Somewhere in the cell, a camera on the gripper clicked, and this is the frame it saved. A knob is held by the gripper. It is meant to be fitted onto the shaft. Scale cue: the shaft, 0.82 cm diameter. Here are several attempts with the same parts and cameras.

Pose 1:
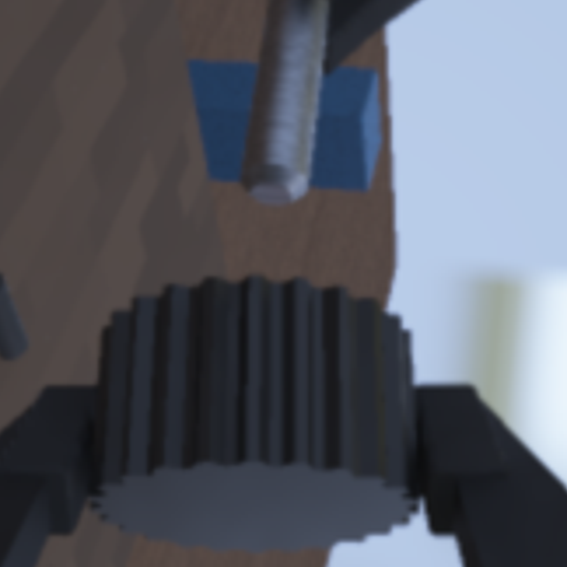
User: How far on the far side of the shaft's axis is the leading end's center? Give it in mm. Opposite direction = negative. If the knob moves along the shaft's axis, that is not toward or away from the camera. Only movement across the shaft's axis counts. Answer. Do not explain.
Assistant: +2
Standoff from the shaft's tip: 19 mm

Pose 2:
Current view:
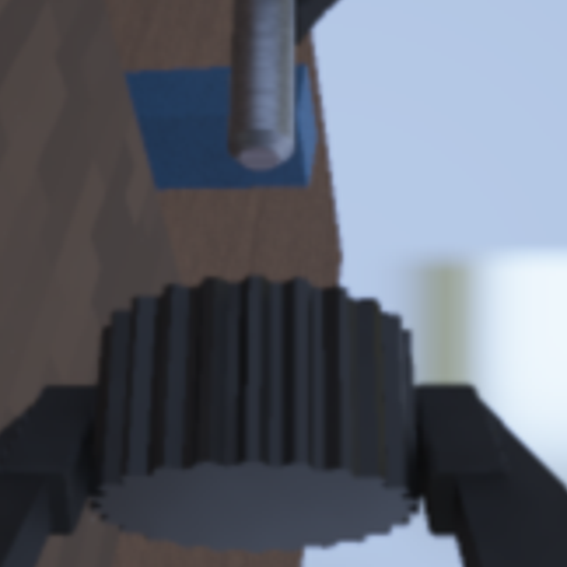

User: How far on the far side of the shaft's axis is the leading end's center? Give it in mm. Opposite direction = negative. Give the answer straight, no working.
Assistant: 0
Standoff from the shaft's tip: 25 mm

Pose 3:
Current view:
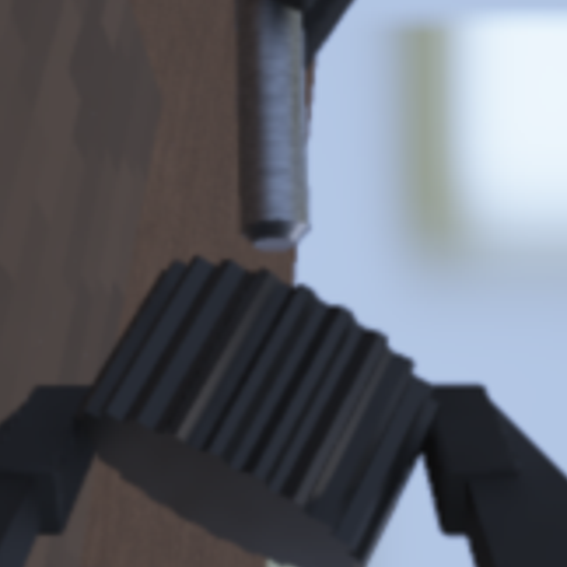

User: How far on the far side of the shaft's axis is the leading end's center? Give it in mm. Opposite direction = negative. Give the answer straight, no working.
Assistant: 0
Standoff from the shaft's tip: 13 mm

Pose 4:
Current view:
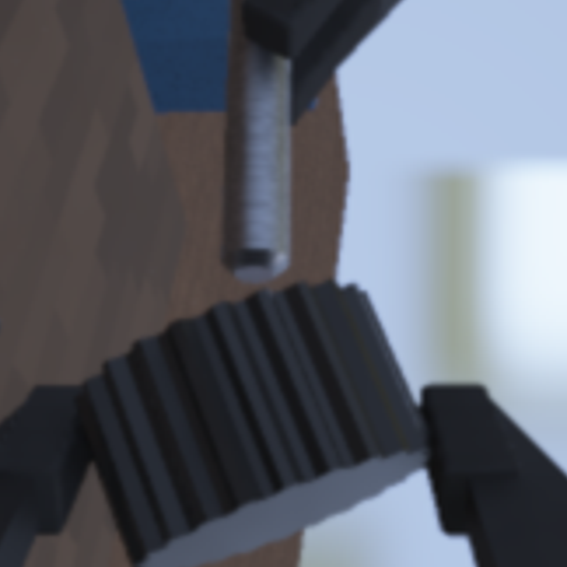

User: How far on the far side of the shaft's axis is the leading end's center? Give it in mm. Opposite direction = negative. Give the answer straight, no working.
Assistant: -5
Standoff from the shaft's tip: 12 mm

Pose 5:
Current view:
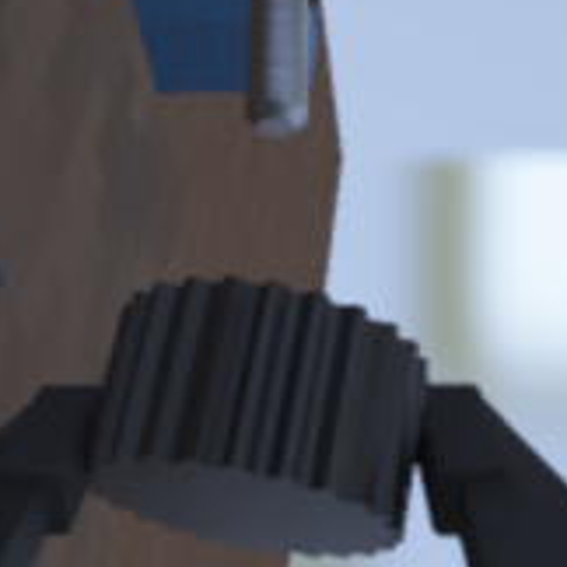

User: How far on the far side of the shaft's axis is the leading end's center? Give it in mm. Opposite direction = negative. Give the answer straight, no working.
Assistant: -8
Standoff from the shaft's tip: 33 mm

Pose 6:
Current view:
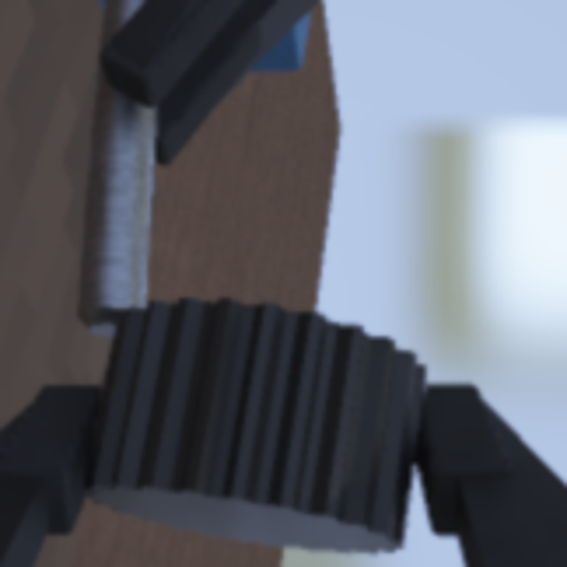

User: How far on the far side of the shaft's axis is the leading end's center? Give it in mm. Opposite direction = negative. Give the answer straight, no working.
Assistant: -9
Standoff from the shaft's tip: 5 mm

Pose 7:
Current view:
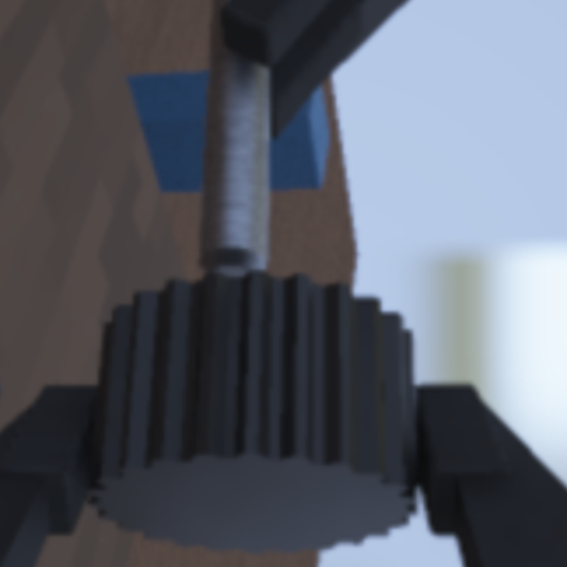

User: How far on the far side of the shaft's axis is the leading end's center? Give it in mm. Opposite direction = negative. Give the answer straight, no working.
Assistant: -3
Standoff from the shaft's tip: 11 mm

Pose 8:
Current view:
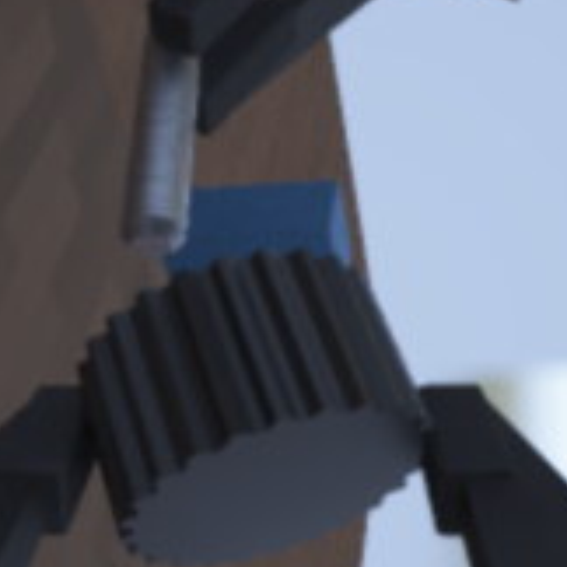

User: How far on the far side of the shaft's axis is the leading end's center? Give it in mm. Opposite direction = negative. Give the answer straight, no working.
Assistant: -3
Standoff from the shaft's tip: 16 mm
